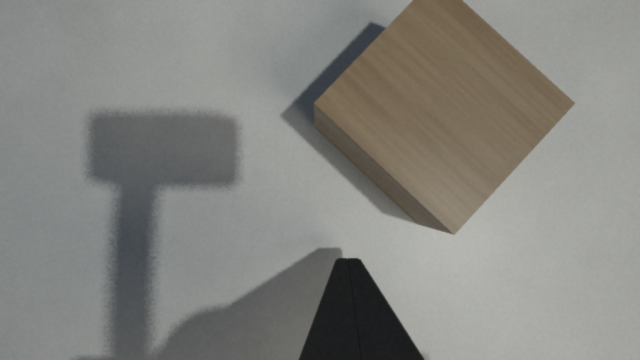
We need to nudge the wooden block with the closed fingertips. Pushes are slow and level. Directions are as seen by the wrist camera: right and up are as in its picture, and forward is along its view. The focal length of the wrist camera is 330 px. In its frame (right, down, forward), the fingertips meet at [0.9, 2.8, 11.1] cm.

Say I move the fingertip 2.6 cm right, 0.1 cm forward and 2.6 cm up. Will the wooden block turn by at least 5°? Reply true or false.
true

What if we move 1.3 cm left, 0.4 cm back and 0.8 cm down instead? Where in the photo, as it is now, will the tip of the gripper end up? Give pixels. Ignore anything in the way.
[310, 289]
